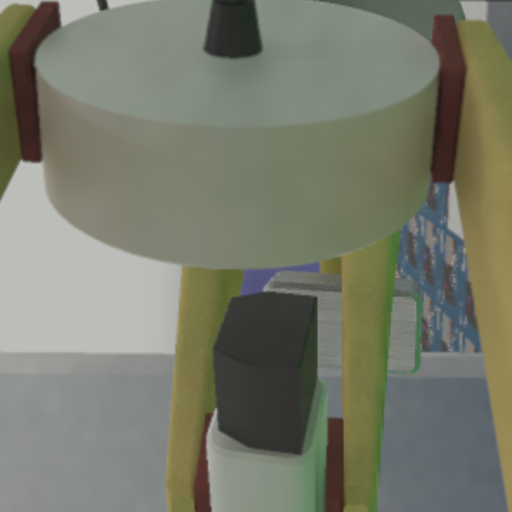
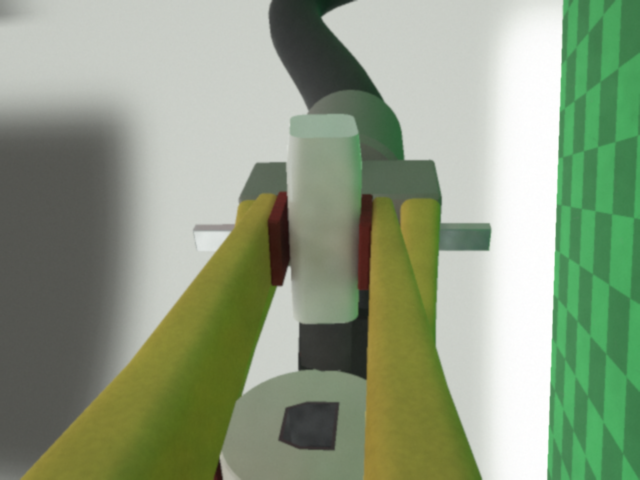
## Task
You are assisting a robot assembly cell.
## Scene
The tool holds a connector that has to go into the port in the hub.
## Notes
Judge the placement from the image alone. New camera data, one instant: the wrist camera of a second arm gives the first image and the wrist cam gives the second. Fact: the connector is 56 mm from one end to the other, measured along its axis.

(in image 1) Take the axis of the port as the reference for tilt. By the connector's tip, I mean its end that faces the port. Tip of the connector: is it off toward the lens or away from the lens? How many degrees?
Toward the lens, 5°
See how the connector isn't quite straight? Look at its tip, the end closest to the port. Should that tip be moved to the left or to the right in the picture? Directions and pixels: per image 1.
Right
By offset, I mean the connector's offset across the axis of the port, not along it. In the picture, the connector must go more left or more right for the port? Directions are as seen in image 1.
More left
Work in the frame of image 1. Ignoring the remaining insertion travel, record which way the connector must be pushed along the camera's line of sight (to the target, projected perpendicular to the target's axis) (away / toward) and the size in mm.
Away, 3 mm
